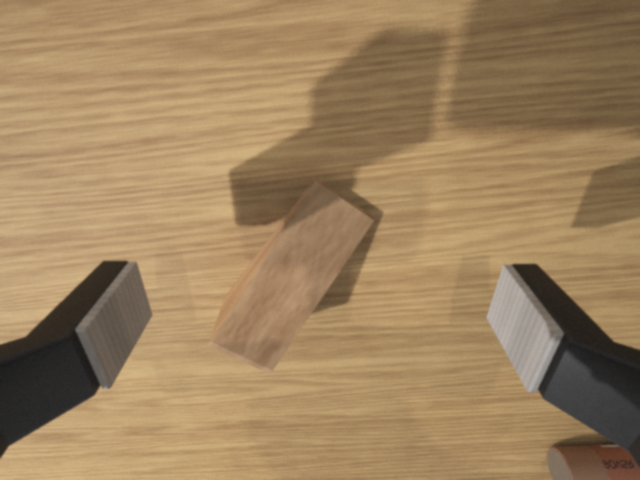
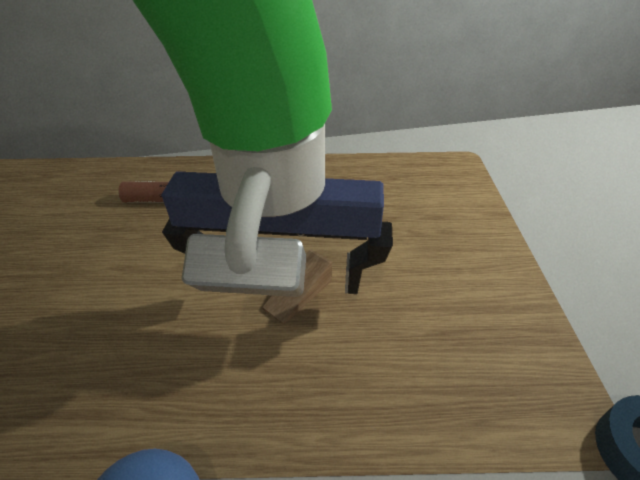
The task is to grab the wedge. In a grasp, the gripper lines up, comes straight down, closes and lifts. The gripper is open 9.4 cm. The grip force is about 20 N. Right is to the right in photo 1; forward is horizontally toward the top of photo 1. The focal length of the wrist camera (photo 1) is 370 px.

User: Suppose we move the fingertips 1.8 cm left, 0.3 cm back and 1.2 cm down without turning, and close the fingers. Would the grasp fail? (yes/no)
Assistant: yes
